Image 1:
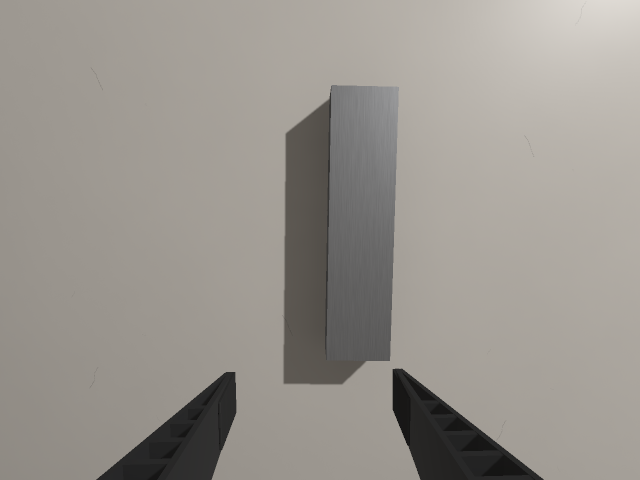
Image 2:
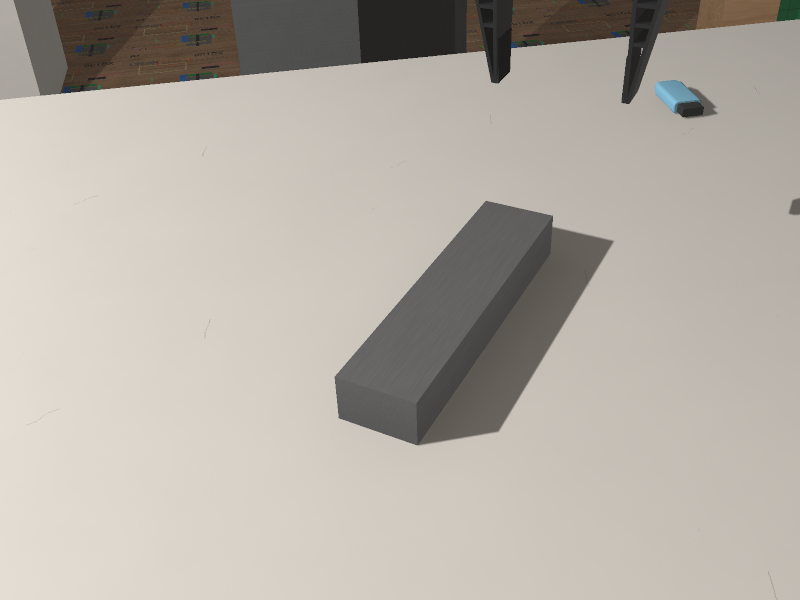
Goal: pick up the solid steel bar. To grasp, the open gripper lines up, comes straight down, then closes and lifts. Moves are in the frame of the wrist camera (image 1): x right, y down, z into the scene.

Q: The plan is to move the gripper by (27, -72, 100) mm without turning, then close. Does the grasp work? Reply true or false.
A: true
